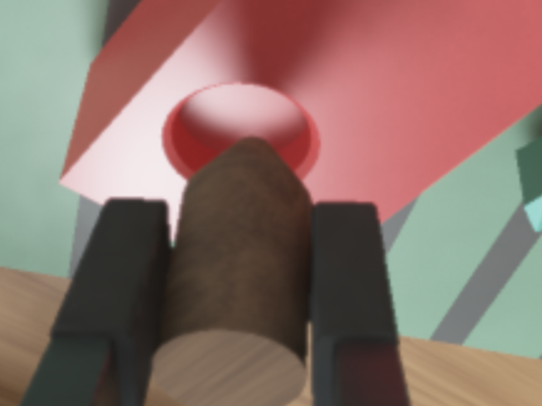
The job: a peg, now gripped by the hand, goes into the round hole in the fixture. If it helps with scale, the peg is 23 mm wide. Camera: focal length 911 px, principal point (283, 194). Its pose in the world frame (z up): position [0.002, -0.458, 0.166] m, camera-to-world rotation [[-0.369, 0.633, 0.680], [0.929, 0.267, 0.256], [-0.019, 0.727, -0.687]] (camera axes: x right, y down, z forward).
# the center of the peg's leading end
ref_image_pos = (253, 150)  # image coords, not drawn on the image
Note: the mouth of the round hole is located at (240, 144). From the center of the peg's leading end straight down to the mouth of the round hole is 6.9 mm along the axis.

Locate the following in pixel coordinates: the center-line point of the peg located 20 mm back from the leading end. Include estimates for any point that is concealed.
(244, 233)
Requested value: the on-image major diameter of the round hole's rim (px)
142
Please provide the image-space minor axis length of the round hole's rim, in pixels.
102
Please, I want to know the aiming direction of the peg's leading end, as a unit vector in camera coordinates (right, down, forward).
[0.05, -0.73, 0.69]
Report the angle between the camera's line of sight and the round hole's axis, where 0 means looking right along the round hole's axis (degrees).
43.6
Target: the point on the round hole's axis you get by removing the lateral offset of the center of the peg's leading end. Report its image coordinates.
(238, 170)
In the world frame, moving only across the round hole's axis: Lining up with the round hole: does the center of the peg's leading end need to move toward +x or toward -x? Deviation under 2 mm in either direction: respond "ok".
+x
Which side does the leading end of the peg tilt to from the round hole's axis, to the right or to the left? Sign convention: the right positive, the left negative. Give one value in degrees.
1.9
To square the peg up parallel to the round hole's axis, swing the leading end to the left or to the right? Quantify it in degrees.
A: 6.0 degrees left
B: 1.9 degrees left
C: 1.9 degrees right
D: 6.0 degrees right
B
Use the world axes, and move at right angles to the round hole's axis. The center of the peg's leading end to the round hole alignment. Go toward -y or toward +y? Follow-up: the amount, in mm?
1 mm -y
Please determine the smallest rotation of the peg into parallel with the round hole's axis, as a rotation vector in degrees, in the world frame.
[-2, -1, 0]
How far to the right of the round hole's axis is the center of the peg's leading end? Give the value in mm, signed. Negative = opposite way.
2
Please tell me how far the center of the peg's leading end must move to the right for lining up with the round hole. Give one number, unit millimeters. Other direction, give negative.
-2
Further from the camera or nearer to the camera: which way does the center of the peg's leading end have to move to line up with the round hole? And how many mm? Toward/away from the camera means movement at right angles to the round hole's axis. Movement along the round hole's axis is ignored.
5 mm further
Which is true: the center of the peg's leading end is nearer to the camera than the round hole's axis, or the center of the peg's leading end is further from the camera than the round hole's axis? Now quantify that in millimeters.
5 mm nearer
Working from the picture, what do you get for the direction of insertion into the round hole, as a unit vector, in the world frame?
[0.00, 0.00, -1.00]
